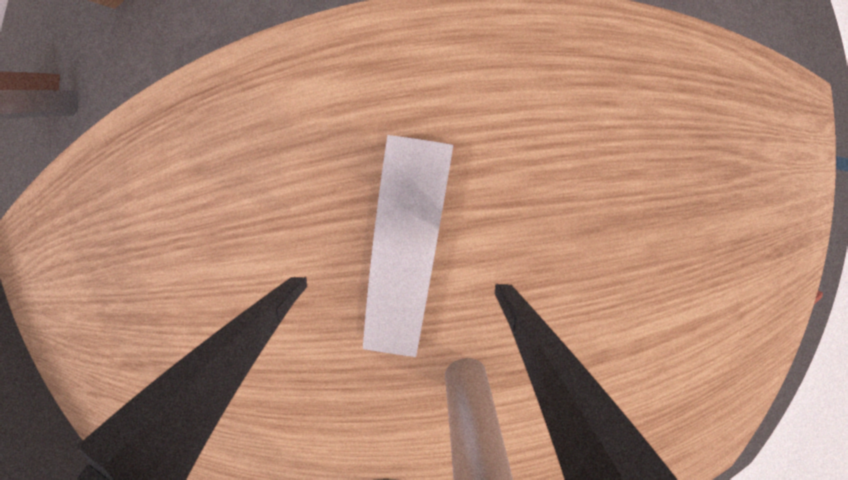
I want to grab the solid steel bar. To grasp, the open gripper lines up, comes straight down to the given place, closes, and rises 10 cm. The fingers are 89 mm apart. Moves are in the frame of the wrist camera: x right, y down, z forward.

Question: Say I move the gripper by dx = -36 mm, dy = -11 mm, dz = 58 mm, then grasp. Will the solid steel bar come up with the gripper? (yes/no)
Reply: no

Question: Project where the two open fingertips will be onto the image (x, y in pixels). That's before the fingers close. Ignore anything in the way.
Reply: [289, 252] and [419, 257]

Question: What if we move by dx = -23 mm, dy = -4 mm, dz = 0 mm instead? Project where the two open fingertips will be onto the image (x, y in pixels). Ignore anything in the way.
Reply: [265, 272] and [445, 280]

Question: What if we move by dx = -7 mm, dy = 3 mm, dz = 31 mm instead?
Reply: [315, 279] and [470, 285]
